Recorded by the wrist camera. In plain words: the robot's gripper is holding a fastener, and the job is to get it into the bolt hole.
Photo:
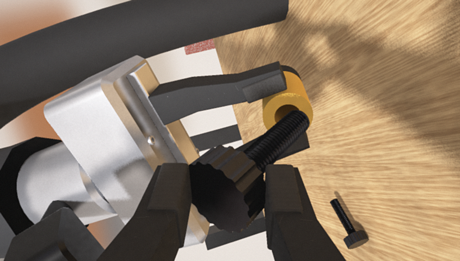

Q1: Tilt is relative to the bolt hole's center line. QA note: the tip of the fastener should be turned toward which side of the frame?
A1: Left

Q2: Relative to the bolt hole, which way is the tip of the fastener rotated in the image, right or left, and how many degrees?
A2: Right, 32.1 degrees

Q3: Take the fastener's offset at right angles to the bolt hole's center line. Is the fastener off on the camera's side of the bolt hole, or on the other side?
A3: the camera's side

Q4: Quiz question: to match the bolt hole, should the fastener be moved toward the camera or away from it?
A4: Away from it

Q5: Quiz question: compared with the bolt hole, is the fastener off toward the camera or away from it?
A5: Toward it

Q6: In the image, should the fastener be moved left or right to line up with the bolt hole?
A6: Left
